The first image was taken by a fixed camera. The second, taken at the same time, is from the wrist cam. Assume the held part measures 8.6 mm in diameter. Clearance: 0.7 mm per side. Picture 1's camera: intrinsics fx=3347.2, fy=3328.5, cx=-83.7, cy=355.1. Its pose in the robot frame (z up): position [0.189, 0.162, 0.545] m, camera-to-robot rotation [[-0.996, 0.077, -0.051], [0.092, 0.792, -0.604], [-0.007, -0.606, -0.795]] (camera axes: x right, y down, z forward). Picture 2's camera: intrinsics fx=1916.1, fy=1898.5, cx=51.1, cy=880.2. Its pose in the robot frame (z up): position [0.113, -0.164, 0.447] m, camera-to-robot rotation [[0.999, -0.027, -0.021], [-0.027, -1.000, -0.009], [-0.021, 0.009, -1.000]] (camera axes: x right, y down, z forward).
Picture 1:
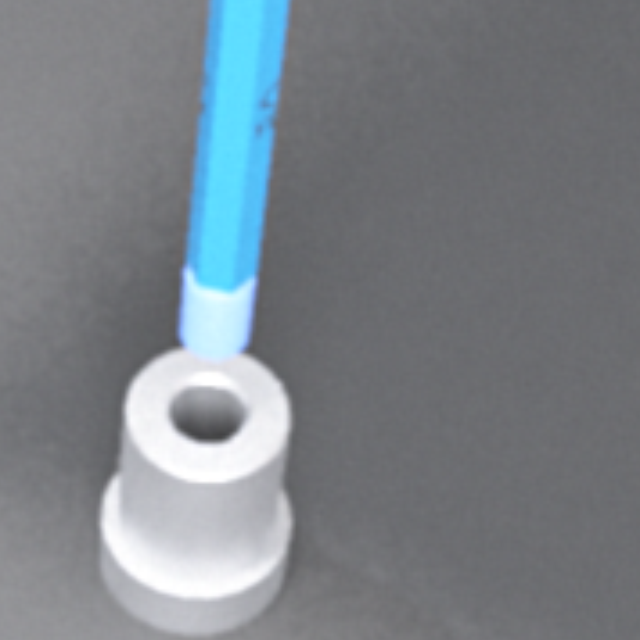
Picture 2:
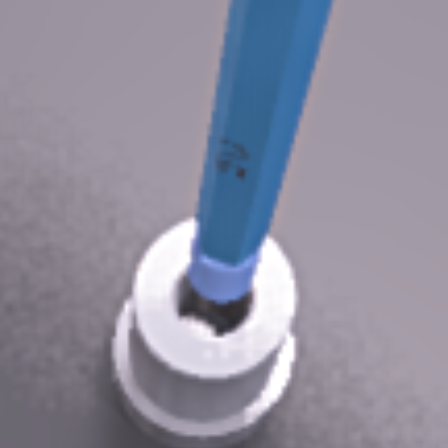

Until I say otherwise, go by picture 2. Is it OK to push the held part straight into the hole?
Not yet. Move the held part 0.8 mm further from the camera. Then slide it straight in.
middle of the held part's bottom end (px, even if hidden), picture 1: (214, 336)
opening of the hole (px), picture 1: (207, 410)
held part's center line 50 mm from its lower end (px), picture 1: (242, 69)
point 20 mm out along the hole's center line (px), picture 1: (217, 315)
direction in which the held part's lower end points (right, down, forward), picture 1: [0.01, 0.61, 0.80]
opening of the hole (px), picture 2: (214, 297)
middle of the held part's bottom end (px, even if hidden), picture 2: (222, 269)
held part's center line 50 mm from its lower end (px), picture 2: (257, 108)
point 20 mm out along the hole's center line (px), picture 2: (224, 248)
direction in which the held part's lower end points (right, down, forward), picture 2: [0.02, -0.01, 1.00]
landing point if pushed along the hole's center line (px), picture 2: (214, 303)
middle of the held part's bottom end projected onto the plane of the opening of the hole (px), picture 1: (206, 405)
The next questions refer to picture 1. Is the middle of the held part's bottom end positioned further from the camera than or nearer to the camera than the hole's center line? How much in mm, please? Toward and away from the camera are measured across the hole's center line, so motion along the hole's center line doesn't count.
further, 0.8 mm
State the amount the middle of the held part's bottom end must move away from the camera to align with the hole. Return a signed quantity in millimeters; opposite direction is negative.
-0.8
